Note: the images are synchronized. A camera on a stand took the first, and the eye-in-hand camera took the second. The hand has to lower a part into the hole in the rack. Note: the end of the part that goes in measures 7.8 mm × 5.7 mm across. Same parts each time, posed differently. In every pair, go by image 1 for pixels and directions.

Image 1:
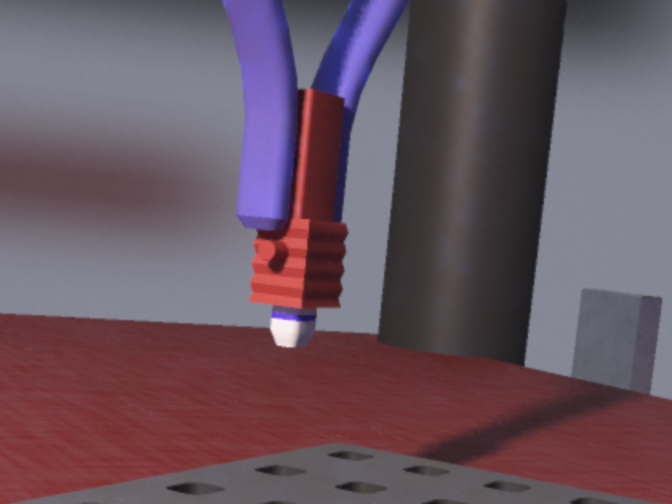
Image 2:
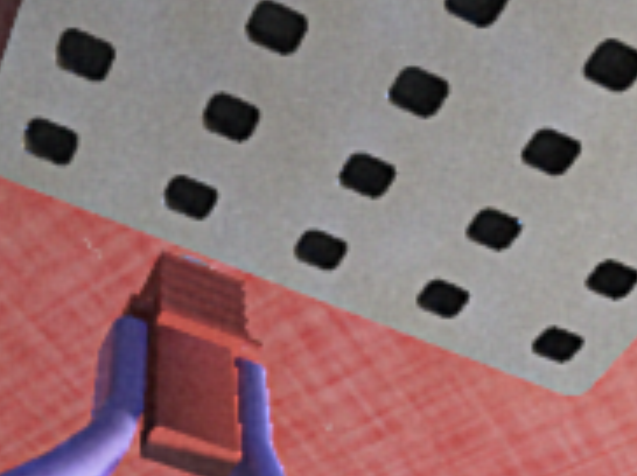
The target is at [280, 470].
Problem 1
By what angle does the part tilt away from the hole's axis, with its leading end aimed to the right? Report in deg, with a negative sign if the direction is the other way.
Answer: 0

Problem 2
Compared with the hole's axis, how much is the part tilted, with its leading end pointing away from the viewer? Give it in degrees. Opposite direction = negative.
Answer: 0

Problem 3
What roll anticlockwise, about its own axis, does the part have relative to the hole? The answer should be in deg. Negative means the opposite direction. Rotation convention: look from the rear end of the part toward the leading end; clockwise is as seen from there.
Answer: 0

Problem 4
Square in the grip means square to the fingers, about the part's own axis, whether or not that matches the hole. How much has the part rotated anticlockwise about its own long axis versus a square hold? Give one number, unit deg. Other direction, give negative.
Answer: 0

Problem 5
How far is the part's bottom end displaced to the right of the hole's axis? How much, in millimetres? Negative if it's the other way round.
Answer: -0.3

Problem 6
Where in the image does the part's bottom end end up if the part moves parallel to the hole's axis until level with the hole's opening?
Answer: [279, 470]

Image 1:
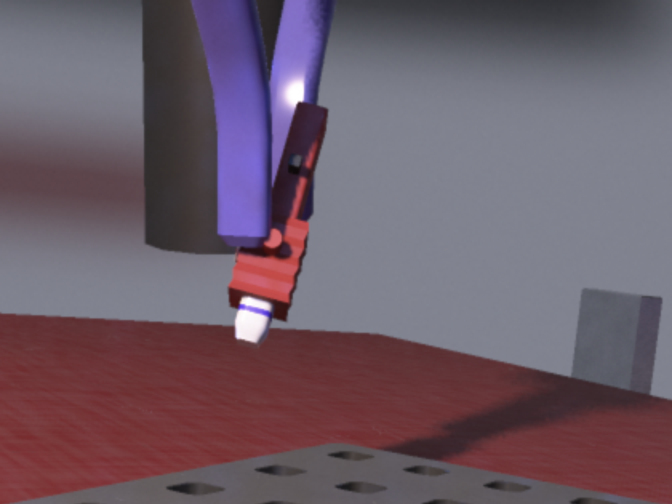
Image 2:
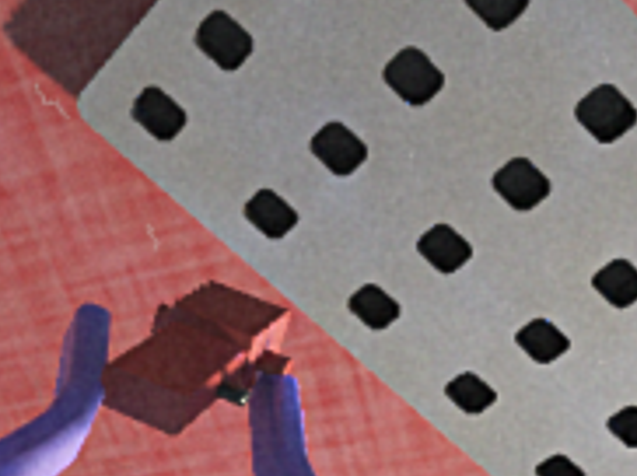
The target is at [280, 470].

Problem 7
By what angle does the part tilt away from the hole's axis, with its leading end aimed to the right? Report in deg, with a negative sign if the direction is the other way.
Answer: -10

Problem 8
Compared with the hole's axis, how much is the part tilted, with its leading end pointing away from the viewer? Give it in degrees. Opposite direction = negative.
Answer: -18

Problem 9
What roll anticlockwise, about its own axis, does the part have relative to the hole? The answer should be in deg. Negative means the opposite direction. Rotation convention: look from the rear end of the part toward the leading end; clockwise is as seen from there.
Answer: 29

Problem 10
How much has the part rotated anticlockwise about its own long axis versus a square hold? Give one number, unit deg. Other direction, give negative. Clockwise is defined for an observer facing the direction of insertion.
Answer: 11

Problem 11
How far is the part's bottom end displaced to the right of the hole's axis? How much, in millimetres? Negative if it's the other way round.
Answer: -7.8

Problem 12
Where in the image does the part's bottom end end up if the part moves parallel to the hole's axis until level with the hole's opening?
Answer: [235, 466]

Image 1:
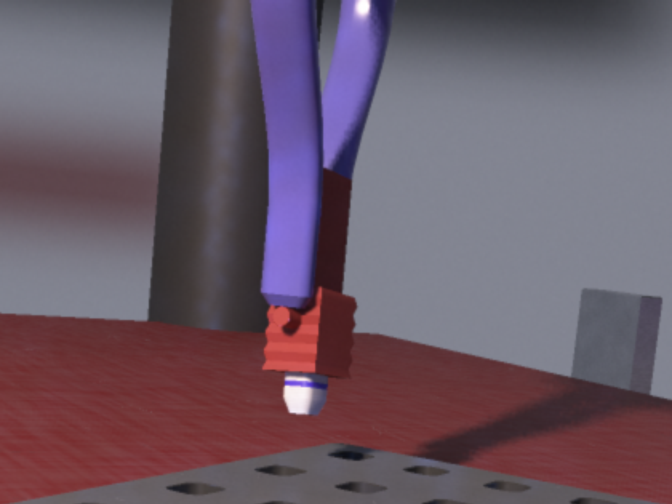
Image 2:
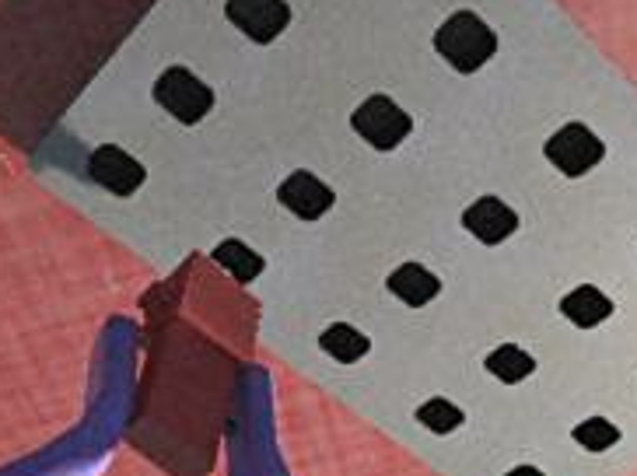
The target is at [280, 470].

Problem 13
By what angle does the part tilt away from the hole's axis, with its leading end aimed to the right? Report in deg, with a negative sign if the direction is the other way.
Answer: 0

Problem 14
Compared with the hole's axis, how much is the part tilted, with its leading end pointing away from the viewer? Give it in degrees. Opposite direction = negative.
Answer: -9

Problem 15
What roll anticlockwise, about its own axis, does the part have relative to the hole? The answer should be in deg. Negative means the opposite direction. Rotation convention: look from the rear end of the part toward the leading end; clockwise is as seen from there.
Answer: 1

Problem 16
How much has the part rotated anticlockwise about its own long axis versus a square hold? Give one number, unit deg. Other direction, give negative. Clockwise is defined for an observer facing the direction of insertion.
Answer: -16

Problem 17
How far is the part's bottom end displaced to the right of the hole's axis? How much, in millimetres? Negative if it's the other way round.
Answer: 3.0

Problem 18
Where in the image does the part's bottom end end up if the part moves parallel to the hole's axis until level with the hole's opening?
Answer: [298, 467]

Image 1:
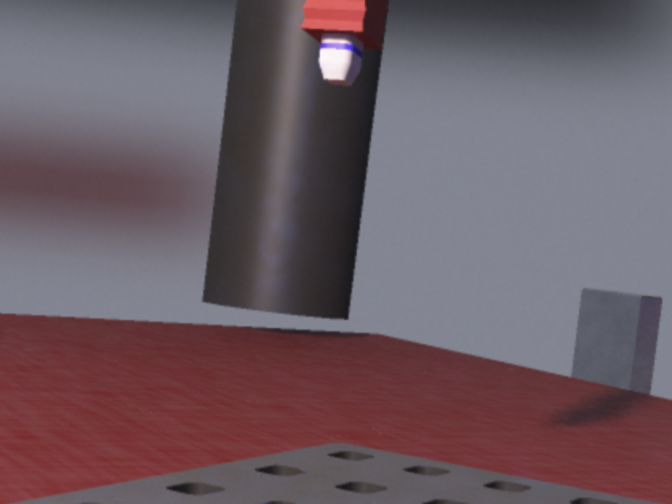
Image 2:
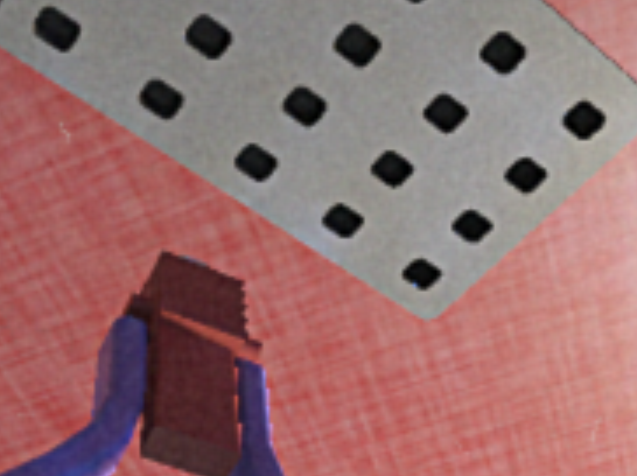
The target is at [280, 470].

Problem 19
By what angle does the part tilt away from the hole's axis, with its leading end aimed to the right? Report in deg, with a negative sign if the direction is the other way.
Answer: -1

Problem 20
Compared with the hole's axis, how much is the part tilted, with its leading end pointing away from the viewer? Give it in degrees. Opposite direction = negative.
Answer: -3

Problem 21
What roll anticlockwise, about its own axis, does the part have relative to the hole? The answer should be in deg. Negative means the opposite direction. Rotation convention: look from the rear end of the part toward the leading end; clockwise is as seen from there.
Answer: 13

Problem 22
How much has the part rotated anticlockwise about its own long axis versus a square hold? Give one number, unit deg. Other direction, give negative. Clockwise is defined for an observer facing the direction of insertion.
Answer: 0

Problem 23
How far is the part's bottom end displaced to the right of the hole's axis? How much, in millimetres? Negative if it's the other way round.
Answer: 3.2

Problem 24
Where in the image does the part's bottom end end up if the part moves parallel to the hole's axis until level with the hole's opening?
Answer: [299, 474]

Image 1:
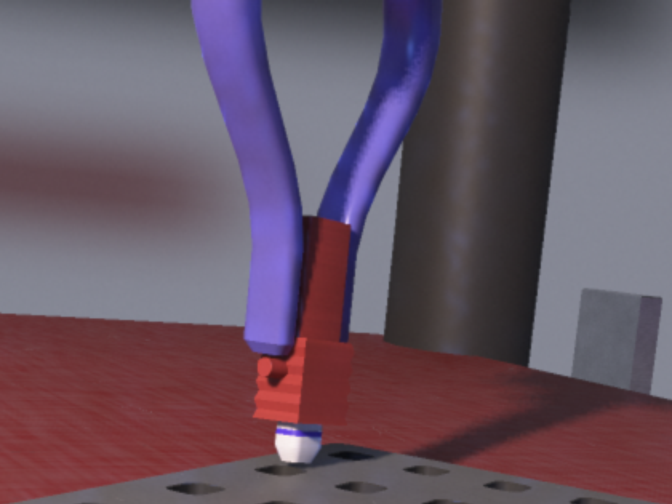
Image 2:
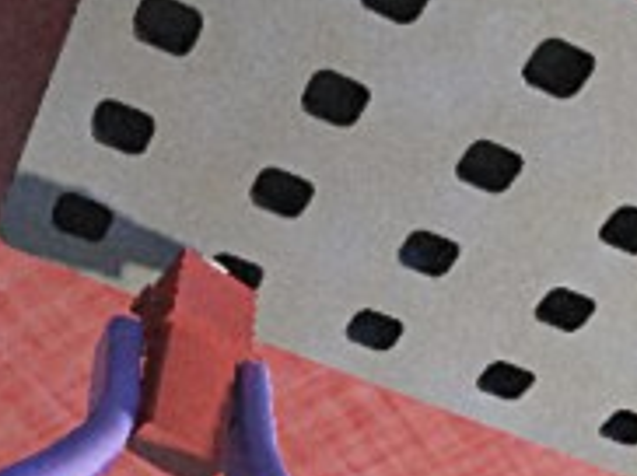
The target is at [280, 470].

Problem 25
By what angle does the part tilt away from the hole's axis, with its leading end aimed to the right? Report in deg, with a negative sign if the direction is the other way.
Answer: 0

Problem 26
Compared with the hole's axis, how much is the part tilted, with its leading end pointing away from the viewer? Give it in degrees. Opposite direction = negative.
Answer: -6

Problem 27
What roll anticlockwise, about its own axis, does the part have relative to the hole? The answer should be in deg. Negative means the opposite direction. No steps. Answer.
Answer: -11

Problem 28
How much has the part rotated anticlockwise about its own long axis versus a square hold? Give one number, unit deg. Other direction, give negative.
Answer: -10

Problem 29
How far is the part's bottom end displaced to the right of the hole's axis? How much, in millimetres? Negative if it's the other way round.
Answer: 2.5

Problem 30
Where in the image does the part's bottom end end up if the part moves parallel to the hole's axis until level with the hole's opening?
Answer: [295, 467]

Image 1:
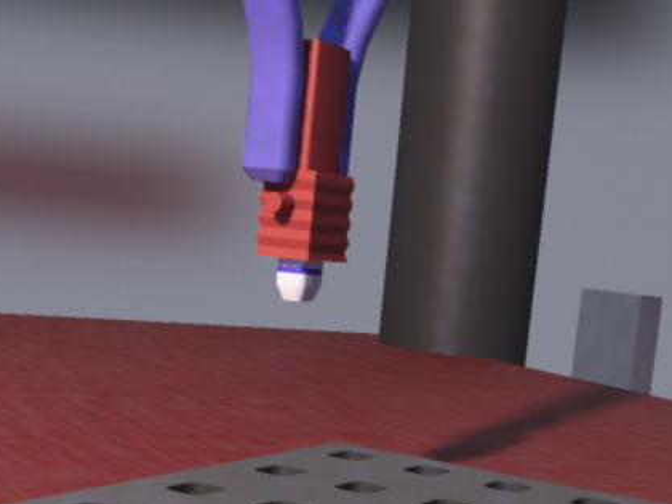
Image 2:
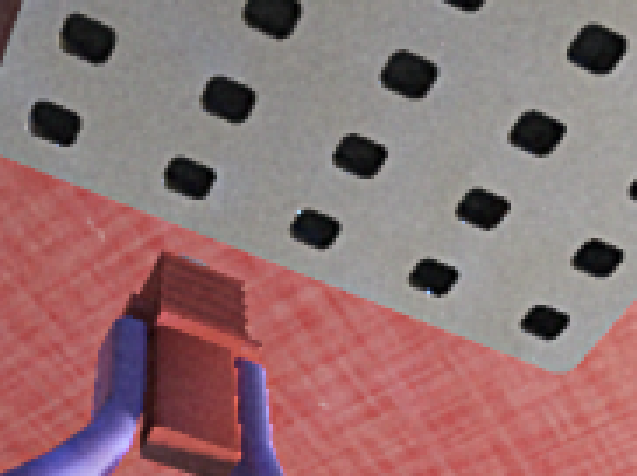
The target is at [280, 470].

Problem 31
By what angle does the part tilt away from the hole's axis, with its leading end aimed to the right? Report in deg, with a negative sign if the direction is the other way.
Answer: 0

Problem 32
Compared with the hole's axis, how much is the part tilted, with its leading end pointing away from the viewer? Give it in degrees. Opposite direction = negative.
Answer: 0

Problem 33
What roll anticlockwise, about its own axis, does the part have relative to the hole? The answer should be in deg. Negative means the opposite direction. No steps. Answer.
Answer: 0

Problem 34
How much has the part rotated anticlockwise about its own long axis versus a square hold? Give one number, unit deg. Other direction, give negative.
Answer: 0

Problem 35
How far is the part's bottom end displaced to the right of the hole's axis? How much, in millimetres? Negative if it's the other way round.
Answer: 0.0

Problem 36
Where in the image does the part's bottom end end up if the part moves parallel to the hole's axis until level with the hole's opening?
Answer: [280, 470]
